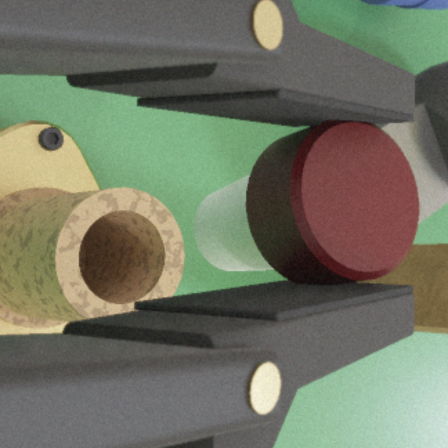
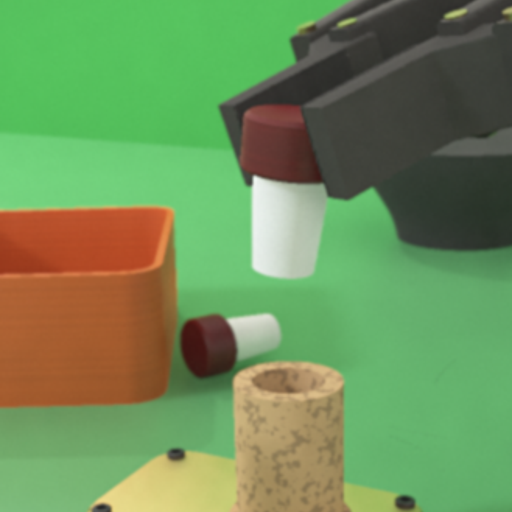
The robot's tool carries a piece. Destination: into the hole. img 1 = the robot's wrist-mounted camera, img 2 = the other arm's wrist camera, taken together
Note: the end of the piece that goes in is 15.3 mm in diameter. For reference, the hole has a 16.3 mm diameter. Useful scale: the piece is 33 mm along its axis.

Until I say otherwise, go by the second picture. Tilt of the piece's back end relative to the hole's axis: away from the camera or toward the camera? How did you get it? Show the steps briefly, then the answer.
If it were straight, the piece would be seen about 75° from end-on
It's seen about 72° from end-on
Its back end leans 75 - 72 = 3° toward the camera, so its leading end points away from the camera
Answer: toward
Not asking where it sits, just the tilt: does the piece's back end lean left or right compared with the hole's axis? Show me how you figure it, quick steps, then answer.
Leading end at [283, 268]
30 mm back along its center line: [296, 126]
If it were straight, that would be at [281, 124]
The difference has a component of 15.5 px right
At about 4.97 px/mm, that's 15.5 / 4.97 = 3.1 mm
Its back end leans asin(3.1 / 30) = 6° that way, so its leading end points left
Answer: right
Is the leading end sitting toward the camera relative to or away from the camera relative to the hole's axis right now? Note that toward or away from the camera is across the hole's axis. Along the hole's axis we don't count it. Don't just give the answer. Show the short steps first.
The second picture: leading end at [283, 268], hole at [288, 380]
The first picture: leading end at [230, 229], hole at [123, 256]
Let g be the gap along the axis, d the offset away from the second picture's camera, and s the offset to the right in the second picture
s ≈ -0.8 mm
In the second picture it looks 23.3 mm out along the axis: 0.93 g + 0.36 d = 23.3
In the first picture it looks -4.1 mm across the axis (down is positive): 0.83 d - 0.56 s = -4.1
Solving: g = 27.2 mm, d = -5.5 mm
Answer: toward
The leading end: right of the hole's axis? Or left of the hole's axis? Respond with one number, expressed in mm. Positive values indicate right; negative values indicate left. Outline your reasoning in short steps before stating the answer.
Leading end at [283, 268], hole at [288, 380]
Gap along the axis ≈ 27.1 mm
Pushed straight in, it lands at [284, 389]
Its miss has a component of 3.6 px left
Scale that way ≈ 4.6 px/mm
Offset = 3.6 / 4.6 = 0.8 mm
Answer: -0.8
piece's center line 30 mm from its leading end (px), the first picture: [350, 199]
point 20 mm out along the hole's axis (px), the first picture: [184, 256]
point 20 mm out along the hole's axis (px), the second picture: [287, 293]
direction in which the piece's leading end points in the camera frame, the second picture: [-0.07, 0.95, 0.30]
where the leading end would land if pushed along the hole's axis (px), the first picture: [143, 233]
